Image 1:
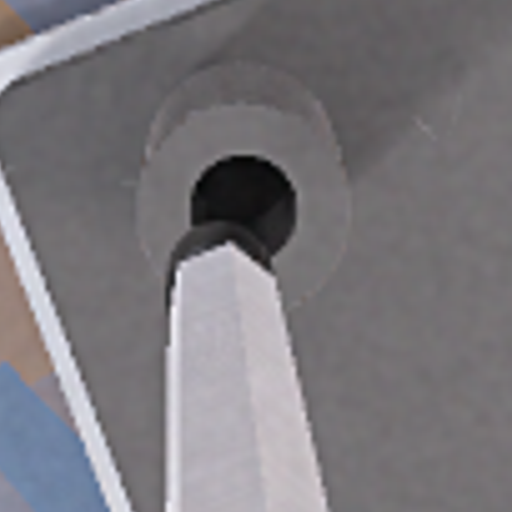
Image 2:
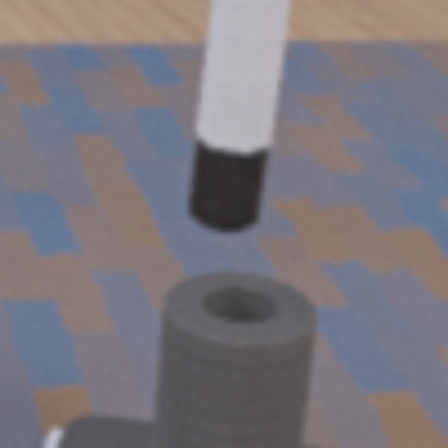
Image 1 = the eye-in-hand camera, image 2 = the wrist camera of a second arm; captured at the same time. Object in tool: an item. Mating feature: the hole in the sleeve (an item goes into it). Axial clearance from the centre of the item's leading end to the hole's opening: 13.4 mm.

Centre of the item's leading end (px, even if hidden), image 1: (219, 273)
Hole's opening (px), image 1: (243, 209)
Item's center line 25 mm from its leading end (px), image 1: (225, 331)
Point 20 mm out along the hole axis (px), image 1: (245, 252)
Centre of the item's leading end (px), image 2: (222, 220)
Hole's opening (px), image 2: (240, 305)
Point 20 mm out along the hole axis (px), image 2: (253, 173)
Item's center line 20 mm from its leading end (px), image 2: (240, 82)
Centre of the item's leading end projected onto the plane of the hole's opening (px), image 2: (214, 308)
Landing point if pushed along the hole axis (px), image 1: (219, 244)

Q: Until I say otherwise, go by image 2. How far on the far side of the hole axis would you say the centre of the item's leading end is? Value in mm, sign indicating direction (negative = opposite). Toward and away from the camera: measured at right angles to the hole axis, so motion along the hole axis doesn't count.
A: -2

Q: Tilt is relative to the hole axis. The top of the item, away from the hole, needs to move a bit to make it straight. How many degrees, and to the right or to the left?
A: 2° to the left

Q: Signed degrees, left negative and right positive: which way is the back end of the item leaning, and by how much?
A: +2°

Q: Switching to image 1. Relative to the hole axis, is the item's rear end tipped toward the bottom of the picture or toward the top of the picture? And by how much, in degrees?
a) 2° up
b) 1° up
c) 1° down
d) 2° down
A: a

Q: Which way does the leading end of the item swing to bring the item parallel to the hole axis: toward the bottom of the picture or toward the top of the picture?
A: Up
